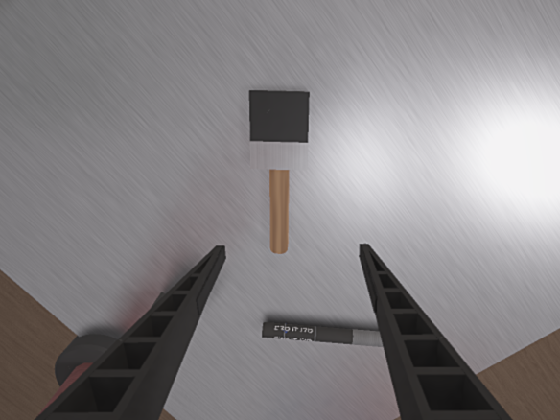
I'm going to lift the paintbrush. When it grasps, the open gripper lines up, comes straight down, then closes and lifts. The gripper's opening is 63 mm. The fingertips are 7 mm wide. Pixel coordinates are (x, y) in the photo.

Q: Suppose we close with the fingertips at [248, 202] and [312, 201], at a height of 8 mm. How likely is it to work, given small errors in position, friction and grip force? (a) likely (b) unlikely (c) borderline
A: a
